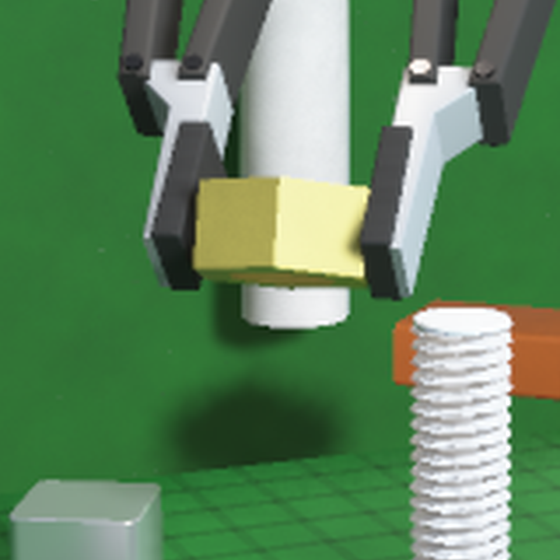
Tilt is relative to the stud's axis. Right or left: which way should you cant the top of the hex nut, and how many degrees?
Left, 4 degrees

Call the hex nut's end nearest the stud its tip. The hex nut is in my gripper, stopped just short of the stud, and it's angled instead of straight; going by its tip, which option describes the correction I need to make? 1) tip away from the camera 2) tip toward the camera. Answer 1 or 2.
1

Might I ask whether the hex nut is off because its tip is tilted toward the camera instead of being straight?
Yes

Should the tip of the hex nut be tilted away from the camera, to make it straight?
Yes

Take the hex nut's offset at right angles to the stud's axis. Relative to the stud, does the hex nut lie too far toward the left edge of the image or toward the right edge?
It lies too far toward the left edge.
